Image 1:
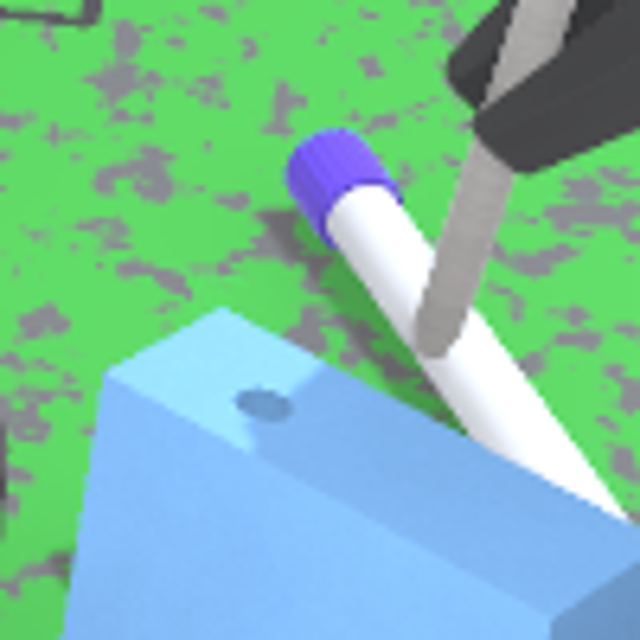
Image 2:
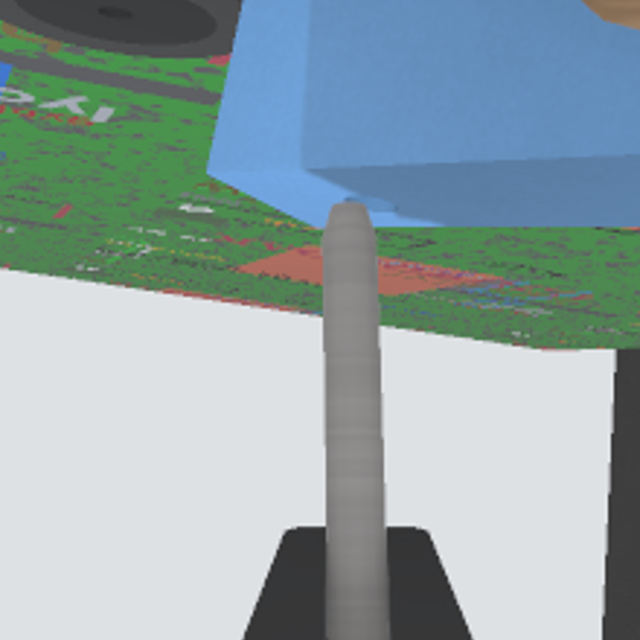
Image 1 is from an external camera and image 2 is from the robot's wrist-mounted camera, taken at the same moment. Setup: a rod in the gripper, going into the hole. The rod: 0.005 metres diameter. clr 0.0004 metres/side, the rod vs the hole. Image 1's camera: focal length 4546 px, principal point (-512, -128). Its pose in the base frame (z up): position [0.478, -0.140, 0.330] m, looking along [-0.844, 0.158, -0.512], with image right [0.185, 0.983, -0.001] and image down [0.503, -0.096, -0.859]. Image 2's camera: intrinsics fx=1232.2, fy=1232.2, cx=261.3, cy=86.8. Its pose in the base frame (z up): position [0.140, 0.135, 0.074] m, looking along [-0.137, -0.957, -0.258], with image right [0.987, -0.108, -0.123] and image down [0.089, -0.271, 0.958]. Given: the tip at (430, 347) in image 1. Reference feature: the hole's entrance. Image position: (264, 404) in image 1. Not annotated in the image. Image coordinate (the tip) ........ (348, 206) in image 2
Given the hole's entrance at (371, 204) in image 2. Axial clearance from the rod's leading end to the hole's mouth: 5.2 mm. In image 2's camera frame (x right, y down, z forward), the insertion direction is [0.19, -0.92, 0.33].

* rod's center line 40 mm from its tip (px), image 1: (533, 42)
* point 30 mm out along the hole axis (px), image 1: (310, 145)
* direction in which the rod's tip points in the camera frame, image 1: [-0.12, 0.79, 0.60]
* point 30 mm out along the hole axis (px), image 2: (323, 494)
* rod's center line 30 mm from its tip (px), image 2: (356, 553)
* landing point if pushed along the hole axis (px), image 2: (357, 153)
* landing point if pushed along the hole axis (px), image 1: (422, 391)
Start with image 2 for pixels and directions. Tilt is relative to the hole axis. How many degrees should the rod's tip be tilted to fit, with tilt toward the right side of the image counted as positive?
10.8°
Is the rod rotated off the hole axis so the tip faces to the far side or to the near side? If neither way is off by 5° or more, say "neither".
neither
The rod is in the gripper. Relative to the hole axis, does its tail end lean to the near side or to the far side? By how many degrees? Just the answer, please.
near side, 1.4°
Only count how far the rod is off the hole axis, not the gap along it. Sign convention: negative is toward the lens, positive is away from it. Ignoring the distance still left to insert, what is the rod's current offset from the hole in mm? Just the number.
-17.2
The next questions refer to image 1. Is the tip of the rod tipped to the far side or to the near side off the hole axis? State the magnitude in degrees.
far side, 9.5°
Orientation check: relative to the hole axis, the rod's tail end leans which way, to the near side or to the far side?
near side
